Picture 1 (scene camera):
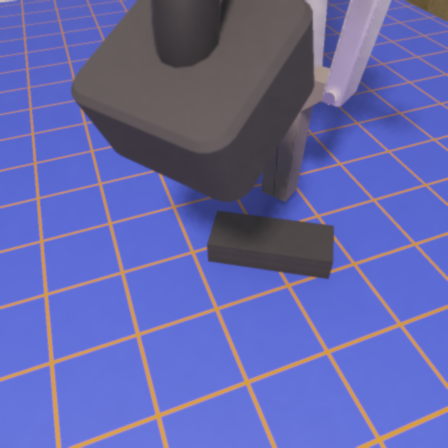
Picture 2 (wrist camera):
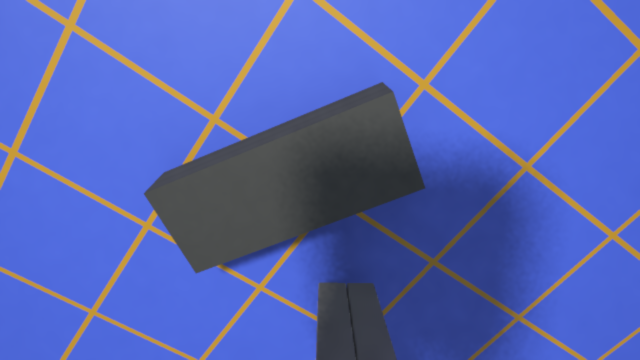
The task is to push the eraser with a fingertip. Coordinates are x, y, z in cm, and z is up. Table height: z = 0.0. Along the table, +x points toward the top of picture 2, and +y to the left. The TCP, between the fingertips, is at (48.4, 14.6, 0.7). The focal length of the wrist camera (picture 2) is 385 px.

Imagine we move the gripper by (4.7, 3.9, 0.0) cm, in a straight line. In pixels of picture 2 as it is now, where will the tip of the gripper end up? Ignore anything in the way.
(146, 109)

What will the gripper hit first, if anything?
The eraser
